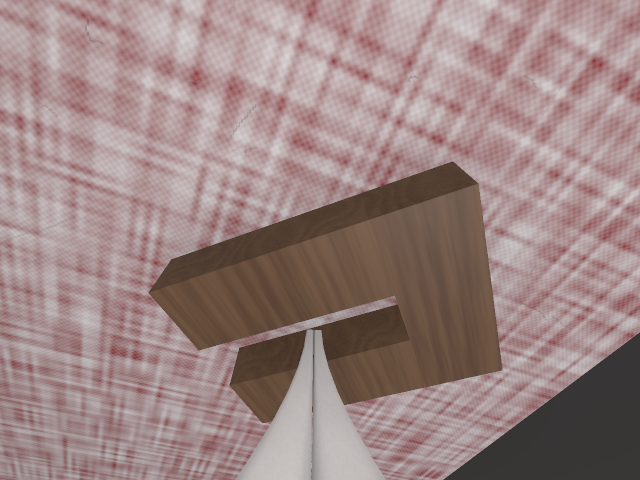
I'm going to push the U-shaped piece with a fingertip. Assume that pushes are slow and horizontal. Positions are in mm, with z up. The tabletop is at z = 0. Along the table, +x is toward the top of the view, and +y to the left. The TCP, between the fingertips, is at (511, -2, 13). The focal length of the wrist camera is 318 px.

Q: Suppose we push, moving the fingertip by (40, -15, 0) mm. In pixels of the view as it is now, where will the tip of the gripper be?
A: (363, 241)

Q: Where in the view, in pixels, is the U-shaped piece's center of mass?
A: (349, 313)

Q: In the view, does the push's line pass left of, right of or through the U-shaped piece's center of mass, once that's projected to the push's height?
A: Left of it

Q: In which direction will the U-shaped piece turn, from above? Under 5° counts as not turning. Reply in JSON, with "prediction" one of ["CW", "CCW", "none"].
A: {"prediction": "CW"}
